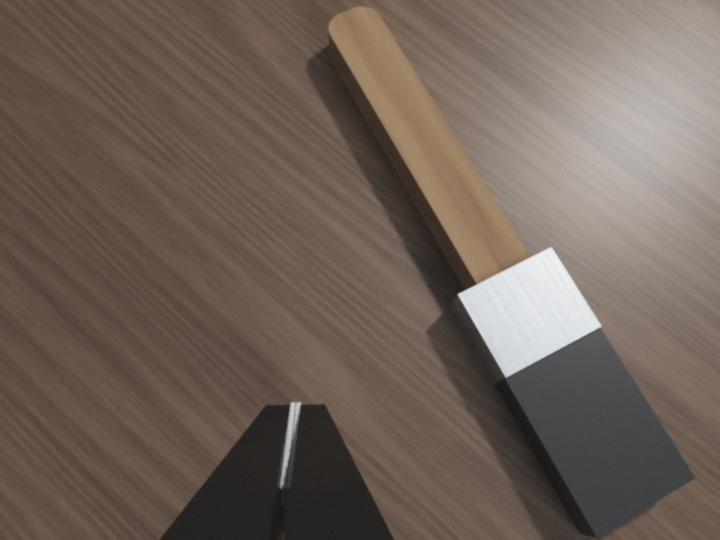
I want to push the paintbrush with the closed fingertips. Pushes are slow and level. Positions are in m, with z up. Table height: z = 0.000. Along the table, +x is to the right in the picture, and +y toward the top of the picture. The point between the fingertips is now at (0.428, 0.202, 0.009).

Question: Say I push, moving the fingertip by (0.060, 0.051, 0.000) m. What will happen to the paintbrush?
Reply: It slides along with almost no turn.

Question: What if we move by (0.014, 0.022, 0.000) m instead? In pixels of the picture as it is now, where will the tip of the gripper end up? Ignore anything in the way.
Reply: (348, 341)
